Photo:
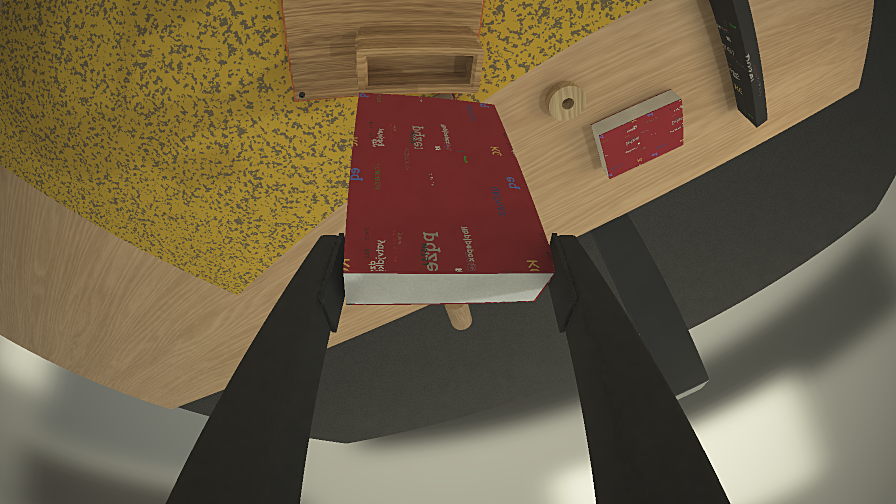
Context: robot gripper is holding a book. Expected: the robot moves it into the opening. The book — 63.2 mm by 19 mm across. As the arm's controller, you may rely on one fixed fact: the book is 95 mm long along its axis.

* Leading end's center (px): (425, 113)
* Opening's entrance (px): (420, 71)
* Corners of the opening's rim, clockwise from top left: (366, 57), (474, 57), (470, 85), (367, 87)
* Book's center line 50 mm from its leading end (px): (436, 185)
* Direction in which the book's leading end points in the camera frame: [-0.12, -0.80, 0.58]
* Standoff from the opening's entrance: 58 mm
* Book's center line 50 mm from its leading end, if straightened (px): (440, 181)
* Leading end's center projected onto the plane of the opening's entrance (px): (414, 67)

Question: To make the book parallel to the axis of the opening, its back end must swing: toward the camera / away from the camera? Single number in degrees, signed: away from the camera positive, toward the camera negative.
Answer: -1

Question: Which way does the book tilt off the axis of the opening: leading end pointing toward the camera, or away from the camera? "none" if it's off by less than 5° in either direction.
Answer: none

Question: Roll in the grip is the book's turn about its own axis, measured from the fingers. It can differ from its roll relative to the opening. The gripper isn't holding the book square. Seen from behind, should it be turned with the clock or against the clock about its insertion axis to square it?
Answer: It should be turned against the clock.

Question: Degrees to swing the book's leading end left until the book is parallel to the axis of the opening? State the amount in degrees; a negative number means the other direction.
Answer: 2

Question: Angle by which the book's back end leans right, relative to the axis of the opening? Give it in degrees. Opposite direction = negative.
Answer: -2

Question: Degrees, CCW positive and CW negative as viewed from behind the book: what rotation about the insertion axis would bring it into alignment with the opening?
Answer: 6°

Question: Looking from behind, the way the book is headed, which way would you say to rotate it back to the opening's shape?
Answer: Counterclockwise.

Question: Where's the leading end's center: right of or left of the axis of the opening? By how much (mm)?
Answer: Left, 3 mm

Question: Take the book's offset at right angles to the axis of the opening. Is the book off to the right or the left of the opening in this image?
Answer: The left

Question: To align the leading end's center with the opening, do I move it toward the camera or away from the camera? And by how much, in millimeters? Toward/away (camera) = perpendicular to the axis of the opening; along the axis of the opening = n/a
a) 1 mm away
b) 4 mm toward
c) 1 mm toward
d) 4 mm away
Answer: d

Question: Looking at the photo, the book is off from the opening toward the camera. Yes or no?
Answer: Yes
